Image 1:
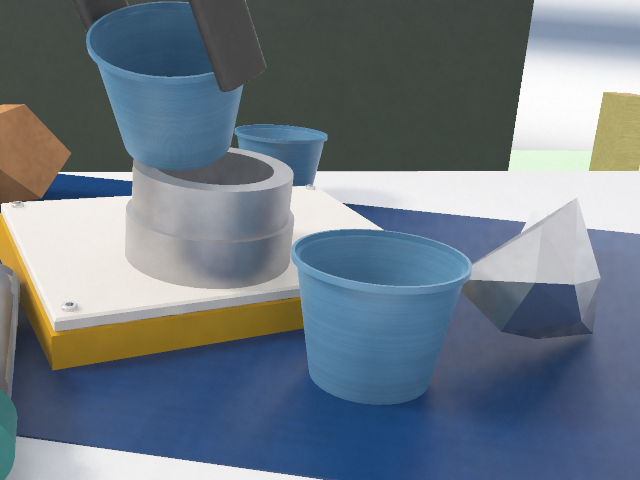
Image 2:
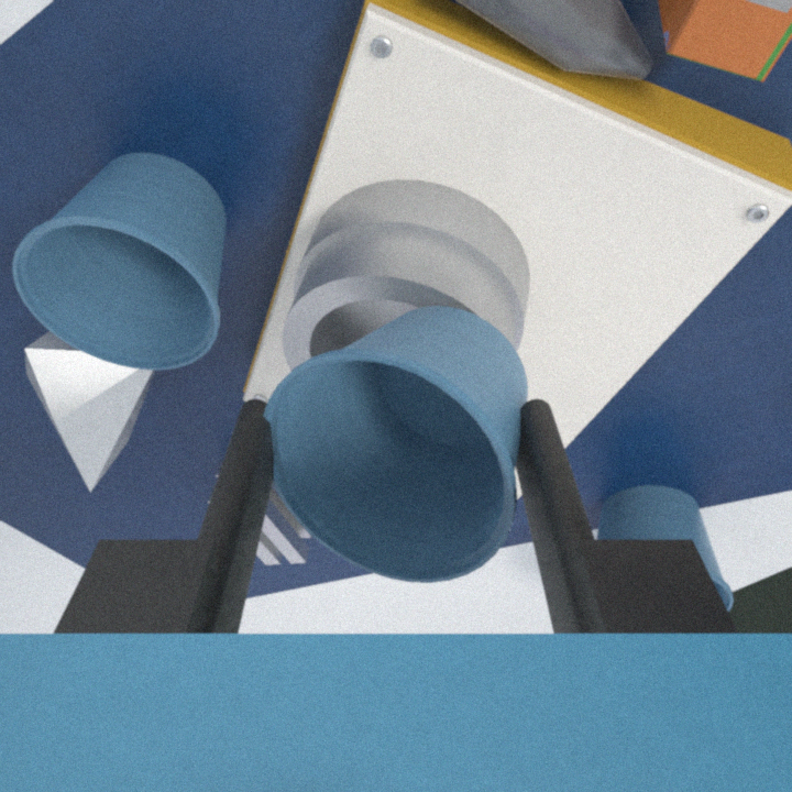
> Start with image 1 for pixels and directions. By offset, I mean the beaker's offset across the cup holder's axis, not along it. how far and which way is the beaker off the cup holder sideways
13.2 mm left

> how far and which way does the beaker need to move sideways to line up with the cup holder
13.2 mm right

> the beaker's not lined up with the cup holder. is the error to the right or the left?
to the left

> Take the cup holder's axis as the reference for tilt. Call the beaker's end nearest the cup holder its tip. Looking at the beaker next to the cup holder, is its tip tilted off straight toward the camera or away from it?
Its tip is tilted off away from the camera.

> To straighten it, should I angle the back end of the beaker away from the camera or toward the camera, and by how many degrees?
Away from the camera, 20 degrees

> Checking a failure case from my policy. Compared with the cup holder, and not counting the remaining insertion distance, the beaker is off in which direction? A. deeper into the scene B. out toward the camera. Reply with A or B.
A

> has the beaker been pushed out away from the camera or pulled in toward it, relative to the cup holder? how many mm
pushed out away from the camera, 8.0 mm

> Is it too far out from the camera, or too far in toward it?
Too far out from the camera, 8.0 mm.

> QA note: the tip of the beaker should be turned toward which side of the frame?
Left

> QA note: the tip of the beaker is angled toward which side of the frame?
Right

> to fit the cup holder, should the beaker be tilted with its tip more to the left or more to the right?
left
